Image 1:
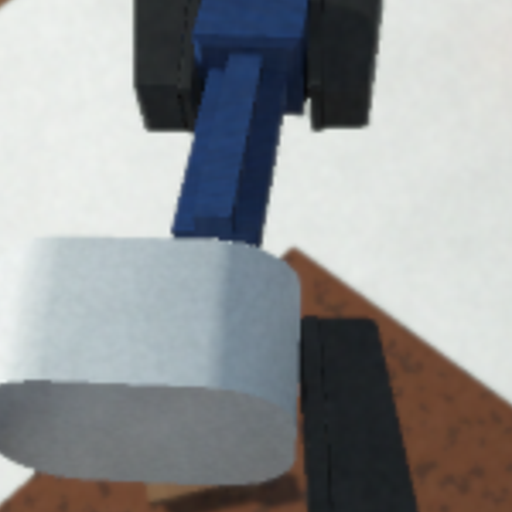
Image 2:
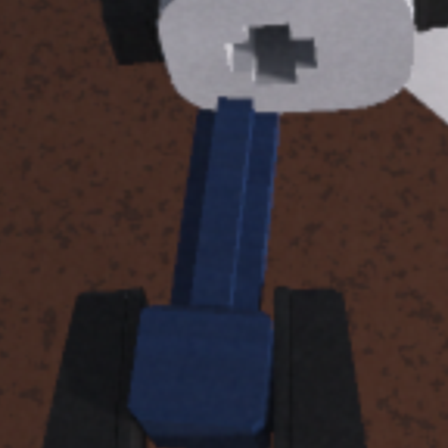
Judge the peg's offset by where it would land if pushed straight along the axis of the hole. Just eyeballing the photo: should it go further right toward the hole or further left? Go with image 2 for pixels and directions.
It should go further right.
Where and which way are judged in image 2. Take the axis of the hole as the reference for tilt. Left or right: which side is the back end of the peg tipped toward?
Left
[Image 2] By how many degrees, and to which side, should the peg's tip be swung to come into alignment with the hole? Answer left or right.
4 degrees, left
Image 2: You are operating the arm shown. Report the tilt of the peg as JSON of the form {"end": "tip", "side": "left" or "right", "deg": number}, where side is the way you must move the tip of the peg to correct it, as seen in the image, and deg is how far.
{"end": "tip", "side": "left", "deg": 4}
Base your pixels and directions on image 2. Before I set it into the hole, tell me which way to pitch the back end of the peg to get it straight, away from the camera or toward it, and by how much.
Toward the camera by 6°
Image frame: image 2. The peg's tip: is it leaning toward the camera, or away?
toward
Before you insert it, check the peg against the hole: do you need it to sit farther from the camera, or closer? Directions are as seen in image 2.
Closer
